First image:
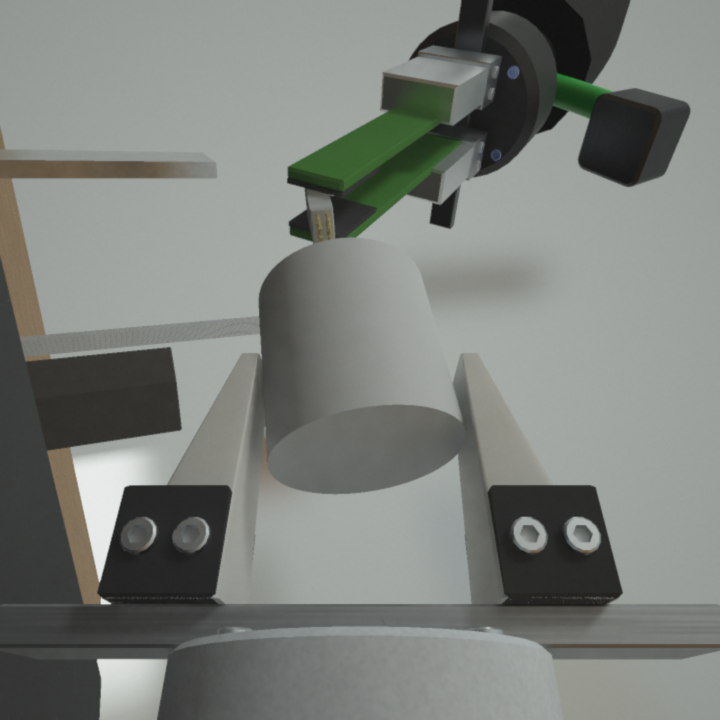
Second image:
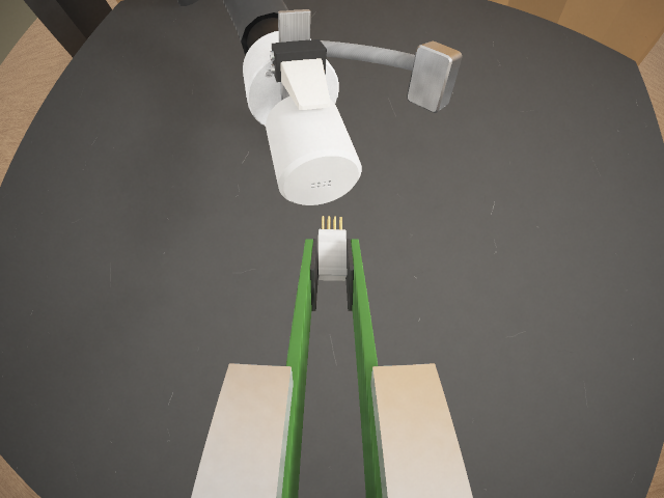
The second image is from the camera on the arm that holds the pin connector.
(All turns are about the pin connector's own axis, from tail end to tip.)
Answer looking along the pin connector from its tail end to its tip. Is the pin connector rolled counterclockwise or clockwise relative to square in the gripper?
clockwise
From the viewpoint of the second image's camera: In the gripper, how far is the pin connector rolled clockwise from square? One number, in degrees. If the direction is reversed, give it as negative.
5
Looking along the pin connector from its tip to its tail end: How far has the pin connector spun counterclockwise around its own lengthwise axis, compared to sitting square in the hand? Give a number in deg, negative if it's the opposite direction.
5
